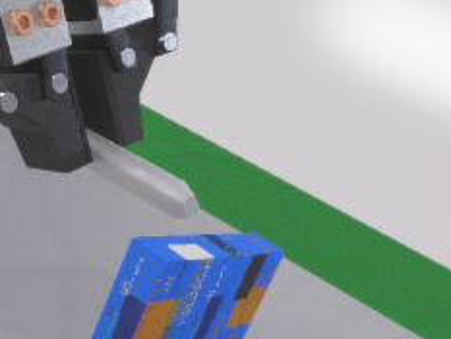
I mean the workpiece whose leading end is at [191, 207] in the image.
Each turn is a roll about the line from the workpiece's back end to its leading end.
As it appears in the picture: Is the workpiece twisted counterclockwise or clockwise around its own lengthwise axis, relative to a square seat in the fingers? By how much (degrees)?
counterclockwise, 27°

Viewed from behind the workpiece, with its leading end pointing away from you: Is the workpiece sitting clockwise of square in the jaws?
yes

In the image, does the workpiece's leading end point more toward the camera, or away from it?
toward

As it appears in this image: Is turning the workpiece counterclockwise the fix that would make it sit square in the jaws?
no
